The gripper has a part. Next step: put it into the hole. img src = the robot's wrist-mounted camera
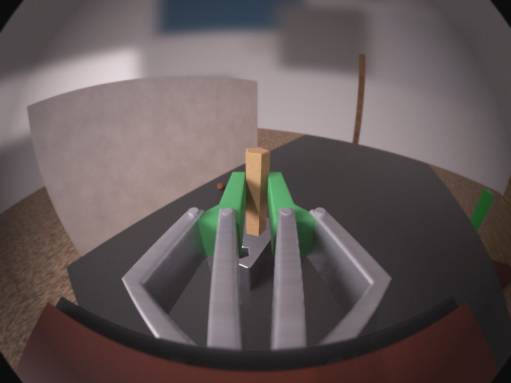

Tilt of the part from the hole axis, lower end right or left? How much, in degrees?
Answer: 1 deg left
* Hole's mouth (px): (242, 252)
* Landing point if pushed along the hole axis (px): (255, 263)
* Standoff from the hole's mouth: 4.1 cm
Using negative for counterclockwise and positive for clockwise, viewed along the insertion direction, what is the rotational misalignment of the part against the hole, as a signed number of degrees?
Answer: -27°
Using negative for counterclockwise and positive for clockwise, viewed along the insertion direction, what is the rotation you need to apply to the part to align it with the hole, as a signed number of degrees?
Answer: +27°
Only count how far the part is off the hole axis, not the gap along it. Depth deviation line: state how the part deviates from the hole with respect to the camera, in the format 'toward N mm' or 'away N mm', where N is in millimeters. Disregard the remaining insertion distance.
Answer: toward 16 mm
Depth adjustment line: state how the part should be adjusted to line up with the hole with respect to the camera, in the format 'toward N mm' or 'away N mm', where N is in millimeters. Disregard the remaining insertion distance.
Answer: away 16 mm
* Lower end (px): (255, 230)
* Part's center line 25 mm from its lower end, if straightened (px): (255, 202)
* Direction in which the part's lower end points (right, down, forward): [-0.02, 0.87, 0.49]
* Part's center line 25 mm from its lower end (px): (255, 203)
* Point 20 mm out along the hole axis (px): (240, 237)
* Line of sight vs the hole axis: 43 deg
